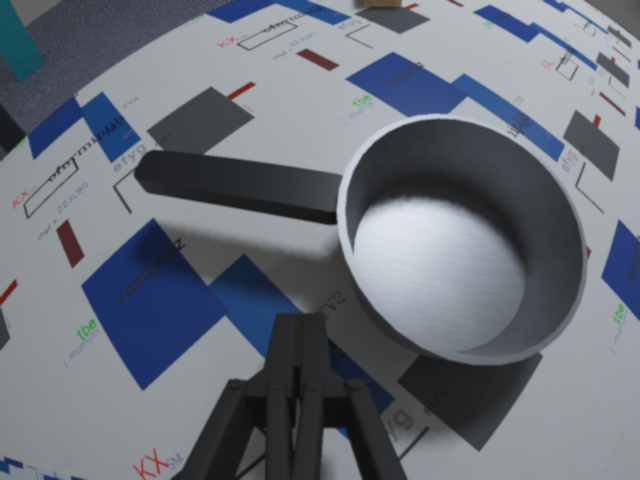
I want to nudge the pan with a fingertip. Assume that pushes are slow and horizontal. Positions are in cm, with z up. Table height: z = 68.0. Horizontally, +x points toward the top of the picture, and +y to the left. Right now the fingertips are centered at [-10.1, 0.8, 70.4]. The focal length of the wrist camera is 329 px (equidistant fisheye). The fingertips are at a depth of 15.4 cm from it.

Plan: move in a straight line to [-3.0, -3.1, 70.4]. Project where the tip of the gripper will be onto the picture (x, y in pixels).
[372, 203]

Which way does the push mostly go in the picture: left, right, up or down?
up

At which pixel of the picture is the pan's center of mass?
[443, 243]

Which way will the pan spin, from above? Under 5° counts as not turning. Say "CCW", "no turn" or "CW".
CW
